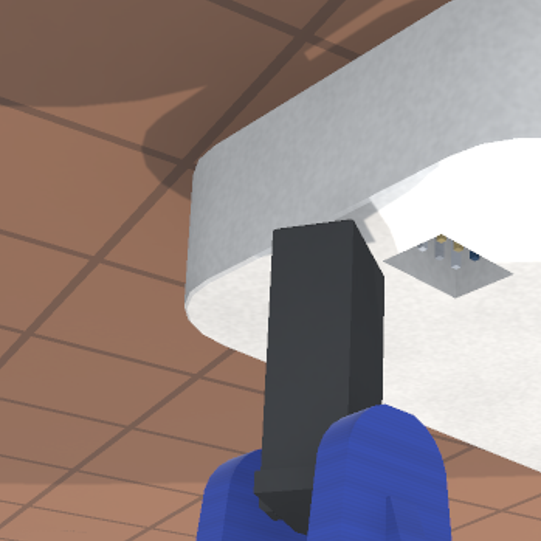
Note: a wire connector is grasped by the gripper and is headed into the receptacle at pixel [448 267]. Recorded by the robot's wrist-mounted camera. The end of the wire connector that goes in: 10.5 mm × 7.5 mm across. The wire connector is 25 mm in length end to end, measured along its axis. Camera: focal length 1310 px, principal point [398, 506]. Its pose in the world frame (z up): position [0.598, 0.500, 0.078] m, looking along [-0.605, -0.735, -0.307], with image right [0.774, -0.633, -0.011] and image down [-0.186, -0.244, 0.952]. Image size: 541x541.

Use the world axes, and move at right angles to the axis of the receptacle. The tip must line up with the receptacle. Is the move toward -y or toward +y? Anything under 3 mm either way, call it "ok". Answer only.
-y
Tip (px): [330, 251]
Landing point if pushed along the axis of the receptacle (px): [331, 225]
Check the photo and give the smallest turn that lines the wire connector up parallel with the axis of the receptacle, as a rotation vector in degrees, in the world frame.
[1, -1, 0]
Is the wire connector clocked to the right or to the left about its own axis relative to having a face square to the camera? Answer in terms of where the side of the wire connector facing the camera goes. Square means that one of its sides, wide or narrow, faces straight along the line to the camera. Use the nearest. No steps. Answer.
Left
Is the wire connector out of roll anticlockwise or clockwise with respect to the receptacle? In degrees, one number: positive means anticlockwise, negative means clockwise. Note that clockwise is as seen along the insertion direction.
-29.1
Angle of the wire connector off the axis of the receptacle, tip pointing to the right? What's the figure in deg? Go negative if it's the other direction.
0.1
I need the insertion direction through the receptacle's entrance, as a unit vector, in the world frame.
[0.00, 0.00, -1.00]
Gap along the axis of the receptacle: 2.7 mm
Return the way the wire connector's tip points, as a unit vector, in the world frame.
[-0.01, -0.02, -1.00]
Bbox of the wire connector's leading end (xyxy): [273, 216, 384, 283]
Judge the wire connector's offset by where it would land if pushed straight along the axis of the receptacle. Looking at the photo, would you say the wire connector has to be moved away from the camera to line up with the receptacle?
Yes
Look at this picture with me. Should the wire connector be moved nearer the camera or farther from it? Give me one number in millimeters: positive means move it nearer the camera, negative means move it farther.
-7.9 mm
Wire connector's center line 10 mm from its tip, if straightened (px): [327, 350]
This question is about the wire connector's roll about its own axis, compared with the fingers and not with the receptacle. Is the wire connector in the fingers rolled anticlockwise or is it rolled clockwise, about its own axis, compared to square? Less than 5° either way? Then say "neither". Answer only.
Clockwise
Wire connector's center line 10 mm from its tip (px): [327, 349]
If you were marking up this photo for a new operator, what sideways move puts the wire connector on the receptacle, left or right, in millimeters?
Right, 11.3 mm
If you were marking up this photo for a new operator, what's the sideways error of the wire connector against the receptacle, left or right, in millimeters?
Left, 11.3 mm
